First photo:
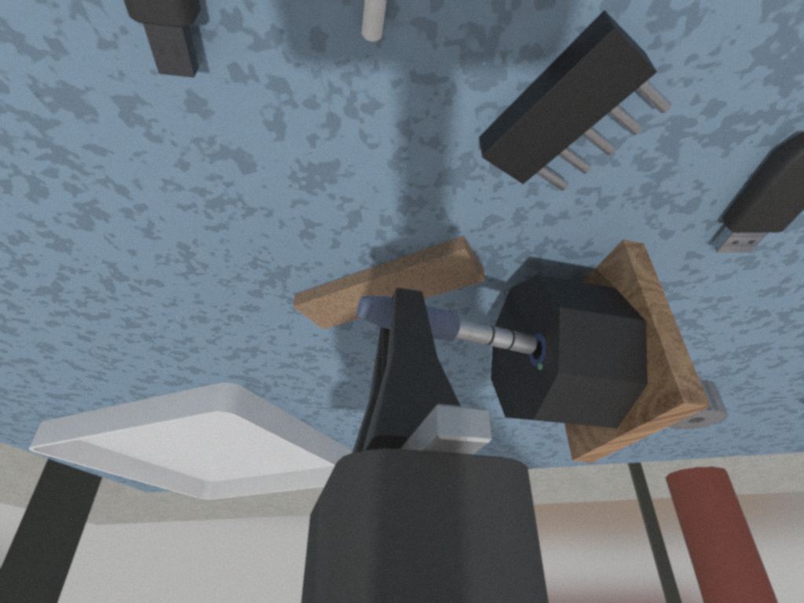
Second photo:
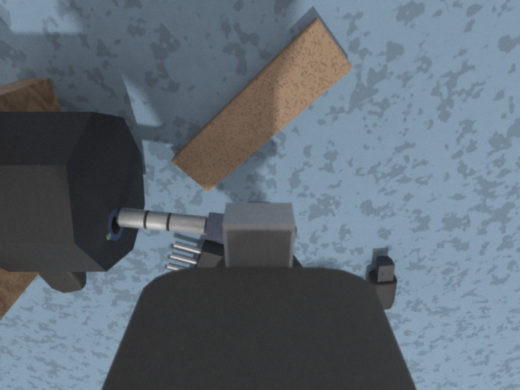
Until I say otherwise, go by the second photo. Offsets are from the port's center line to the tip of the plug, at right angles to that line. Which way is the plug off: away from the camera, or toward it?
away
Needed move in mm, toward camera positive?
1.1 mm
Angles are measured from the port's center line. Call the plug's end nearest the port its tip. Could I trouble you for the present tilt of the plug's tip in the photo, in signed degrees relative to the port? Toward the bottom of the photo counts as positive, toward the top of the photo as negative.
-5.9°
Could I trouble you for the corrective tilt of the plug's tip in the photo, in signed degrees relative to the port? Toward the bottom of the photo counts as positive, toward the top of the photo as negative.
+5.9°
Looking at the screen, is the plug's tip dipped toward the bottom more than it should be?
No
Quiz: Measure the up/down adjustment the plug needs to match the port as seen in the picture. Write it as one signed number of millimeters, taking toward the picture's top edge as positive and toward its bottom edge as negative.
-2.6 mm
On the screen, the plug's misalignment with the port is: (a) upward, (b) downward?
(a) upward
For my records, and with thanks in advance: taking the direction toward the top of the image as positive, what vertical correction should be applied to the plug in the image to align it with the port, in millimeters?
-2.6 mm
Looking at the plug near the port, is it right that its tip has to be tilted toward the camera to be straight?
No
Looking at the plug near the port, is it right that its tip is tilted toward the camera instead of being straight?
Yes
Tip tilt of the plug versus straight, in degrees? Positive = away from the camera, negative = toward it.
-4.8°
